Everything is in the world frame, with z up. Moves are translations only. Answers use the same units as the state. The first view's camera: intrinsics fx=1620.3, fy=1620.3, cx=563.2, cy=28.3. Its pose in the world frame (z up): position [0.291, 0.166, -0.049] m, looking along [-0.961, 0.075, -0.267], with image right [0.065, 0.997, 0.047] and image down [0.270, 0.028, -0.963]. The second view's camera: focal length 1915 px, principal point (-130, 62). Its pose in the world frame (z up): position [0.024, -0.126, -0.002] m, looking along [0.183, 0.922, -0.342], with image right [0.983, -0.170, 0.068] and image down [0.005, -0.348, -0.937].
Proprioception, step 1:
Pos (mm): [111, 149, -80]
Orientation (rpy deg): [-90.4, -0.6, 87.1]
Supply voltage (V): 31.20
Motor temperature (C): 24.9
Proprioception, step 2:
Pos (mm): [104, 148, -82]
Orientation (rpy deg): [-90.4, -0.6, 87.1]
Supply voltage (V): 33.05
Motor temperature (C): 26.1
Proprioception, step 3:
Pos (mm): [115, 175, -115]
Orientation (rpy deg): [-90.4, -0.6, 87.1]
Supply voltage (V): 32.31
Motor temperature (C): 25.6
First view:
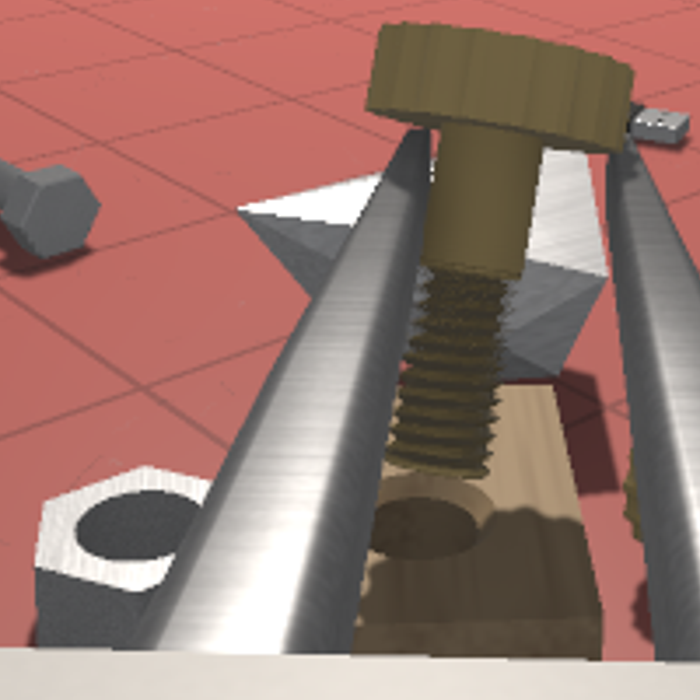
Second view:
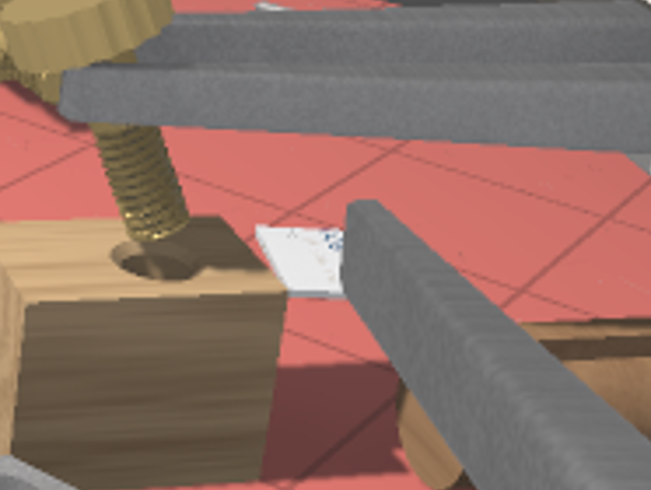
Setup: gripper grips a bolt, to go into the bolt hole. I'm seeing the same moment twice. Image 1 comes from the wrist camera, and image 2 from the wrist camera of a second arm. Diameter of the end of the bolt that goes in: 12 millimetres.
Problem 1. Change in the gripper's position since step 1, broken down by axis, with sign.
[4, 26, -35]
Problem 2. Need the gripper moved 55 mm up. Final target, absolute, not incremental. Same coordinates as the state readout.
[115, 175, -60]
